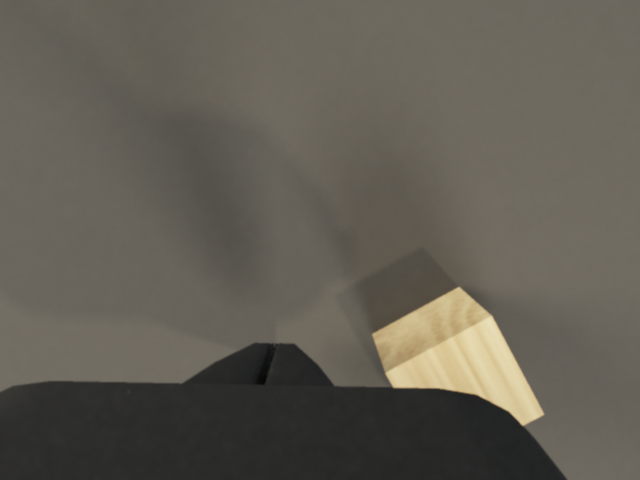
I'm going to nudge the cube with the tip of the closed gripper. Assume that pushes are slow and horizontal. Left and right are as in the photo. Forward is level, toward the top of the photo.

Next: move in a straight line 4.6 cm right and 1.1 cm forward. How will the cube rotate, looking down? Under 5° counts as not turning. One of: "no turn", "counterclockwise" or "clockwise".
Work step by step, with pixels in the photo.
The push goes from (274, 365) to (430, 329).
In the photo, it goes mostly right.
The center of mass is at (450, 370).
The push's line passes above the center of mass.
Pushing right, above the center of mass, turns it clockwise.
Answer: clockwise
